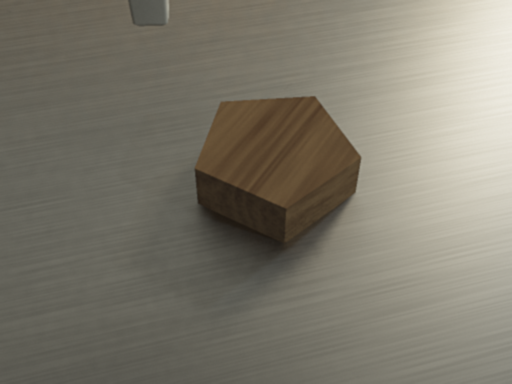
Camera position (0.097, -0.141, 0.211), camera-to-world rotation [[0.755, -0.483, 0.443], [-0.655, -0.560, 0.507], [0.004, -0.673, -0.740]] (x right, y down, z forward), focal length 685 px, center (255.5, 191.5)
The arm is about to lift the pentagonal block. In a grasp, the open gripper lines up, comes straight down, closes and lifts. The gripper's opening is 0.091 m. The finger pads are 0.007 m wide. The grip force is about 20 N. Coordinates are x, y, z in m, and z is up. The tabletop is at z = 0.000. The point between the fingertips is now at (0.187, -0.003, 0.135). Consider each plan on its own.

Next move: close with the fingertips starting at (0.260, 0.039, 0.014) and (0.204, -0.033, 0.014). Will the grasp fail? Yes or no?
No

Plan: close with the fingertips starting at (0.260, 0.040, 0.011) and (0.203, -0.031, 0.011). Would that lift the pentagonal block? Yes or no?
Yes

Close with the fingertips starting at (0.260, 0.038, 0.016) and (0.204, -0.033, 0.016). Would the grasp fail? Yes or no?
No

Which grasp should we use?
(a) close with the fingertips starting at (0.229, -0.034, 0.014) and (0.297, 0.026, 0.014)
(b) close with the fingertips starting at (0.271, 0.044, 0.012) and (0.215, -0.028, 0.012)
(b)

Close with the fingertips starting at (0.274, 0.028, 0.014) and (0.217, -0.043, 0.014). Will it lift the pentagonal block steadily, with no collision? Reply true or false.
true

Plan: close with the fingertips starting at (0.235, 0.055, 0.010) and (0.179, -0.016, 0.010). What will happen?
It slips out as the fingers close.

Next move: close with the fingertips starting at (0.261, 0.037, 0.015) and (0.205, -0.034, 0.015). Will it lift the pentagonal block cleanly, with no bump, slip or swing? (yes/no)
yes
